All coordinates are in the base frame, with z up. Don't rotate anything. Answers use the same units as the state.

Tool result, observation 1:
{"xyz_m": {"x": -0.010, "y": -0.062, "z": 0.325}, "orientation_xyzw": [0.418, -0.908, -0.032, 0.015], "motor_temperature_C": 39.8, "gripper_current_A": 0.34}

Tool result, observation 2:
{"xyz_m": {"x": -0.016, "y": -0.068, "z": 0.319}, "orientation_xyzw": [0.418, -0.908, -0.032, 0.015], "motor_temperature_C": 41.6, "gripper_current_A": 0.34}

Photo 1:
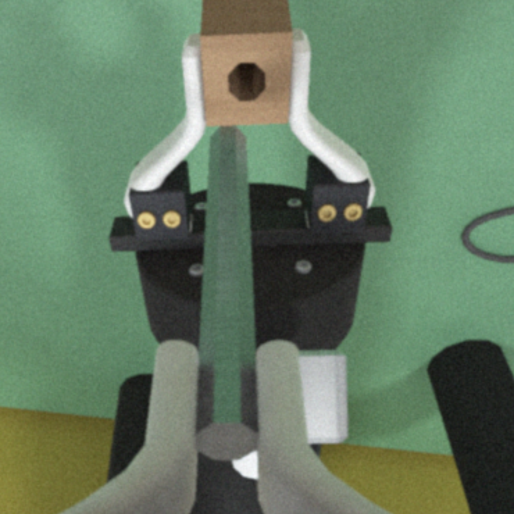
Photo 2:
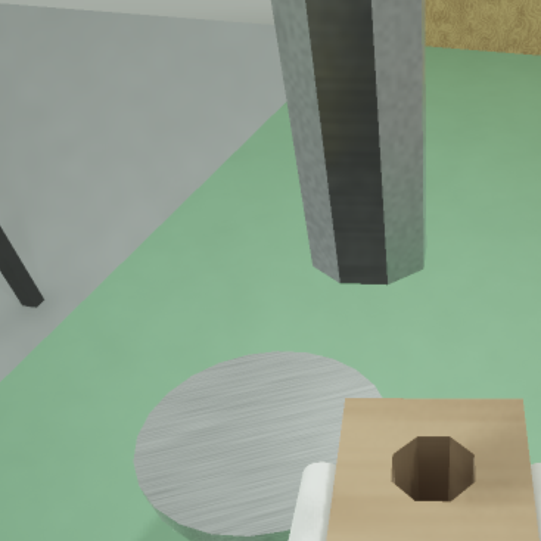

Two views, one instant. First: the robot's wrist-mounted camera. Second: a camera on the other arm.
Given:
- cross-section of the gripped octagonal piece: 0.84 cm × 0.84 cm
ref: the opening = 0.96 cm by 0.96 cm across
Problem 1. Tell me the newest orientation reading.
[0.418, -0.908, -0.032, 0.015]

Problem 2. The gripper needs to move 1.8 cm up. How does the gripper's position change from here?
{"x": 0.000, "y": 0.000, "z": 0.018}

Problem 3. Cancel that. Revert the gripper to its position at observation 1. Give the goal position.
{"x": -0.010, "y": -0.062, "z": 0.325}
